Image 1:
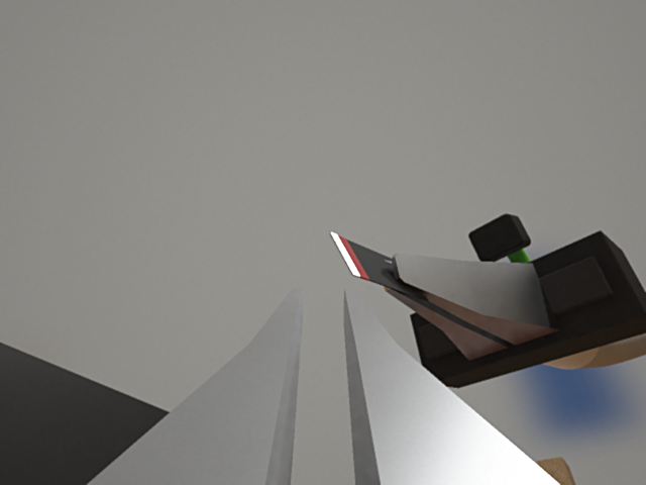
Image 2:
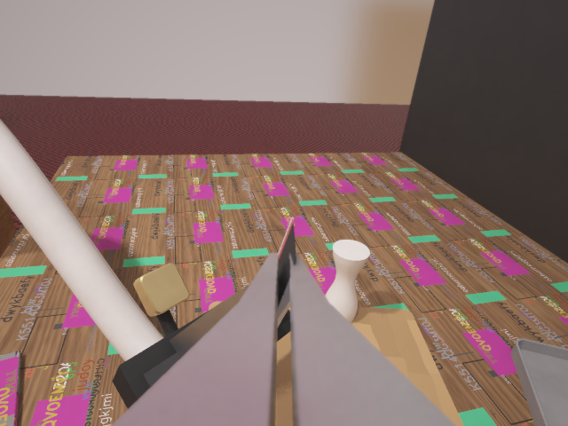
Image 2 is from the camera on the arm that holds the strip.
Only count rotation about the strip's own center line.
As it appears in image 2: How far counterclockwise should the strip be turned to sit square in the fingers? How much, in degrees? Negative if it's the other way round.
20
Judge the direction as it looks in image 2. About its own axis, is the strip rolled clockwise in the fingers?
Yes
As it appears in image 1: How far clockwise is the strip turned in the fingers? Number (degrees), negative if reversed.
-20
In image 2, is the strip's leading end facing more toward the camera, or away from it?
Away
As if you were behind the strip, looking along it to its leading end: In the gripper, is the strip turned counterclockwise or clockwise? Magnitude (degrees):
20° clockwise
